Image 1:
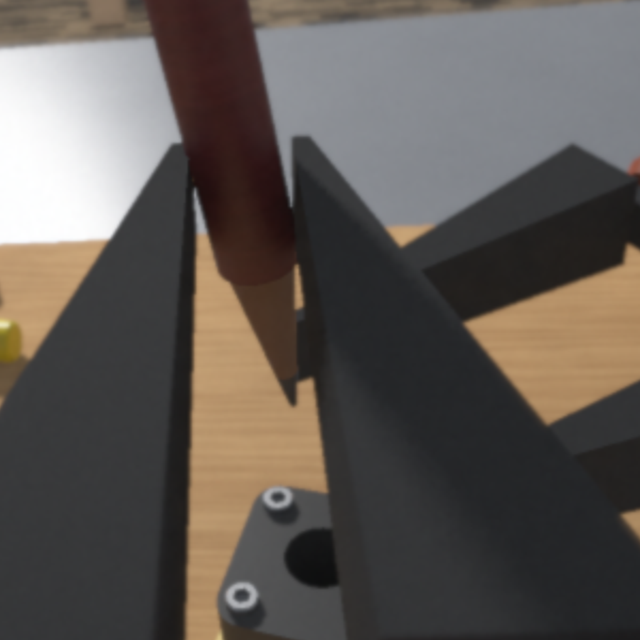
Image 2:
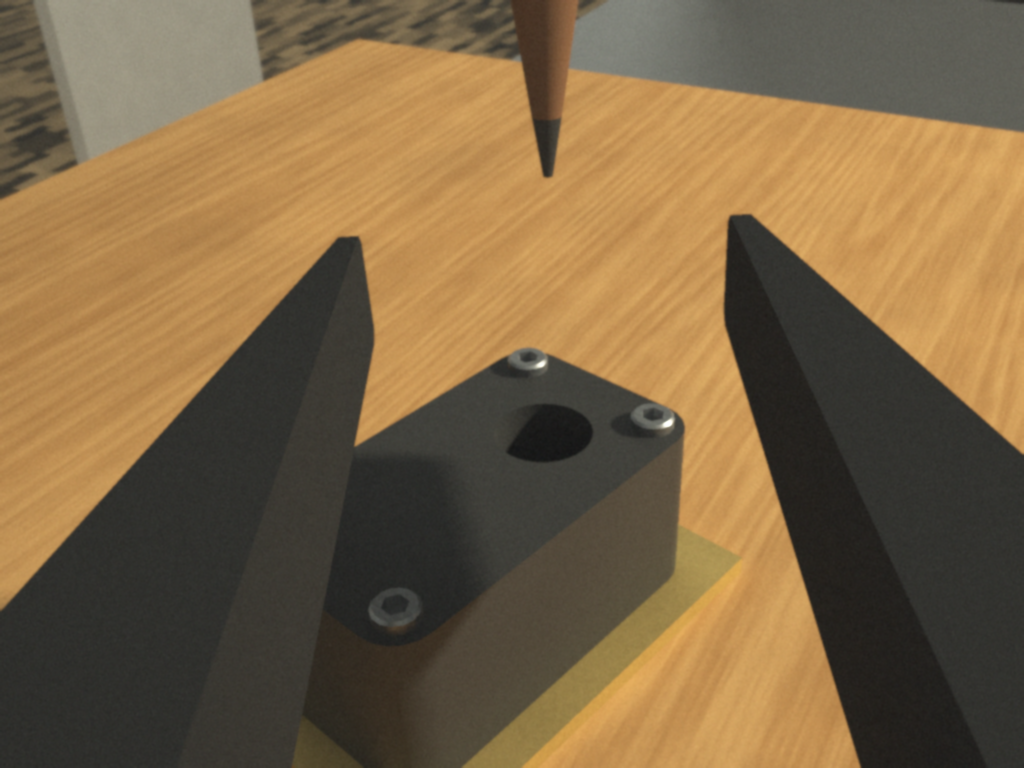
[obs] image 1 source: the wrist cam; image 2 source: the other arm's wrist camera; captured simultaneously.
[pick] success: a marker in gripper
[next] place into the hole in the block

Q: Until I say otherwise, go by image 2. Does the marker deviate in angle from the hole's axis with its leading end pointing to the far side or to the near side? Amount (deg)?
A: Near side, 7°

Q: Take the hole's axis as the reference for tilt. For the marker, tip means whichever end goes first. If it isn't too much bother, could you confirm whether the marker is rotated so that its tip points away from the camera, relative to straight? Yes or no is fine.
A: No

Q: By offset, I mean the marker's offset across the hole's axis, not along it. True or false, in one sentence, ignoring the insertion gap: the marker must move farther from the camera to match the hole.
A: False, it must not move farther from the camera.

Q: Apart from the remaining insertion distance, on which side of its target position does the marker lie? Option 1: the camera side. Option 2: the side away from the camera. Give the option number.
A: 2
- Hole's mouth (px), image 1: (321, 557)
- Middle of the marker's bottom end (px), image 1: (293, 404)
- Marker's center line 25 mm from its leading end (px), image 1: (267, 297)
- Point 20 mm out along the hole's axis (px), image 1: (317, 487)
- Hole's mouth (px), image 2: (543, 432)
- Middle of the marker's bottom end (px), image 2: (547, 176)
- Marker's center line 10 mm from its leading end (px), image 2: (546, 103)
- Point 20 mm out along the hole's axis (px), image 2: (541, 322)
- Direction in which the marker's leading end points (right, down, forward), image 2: [0.03, 0.90, 0.44]
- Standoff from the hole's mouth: 41.6 mm
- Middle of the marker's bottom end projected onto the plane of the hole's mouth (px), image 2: (552, 420)
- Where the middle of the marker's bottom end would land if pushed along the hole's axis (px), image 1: (304, 558)
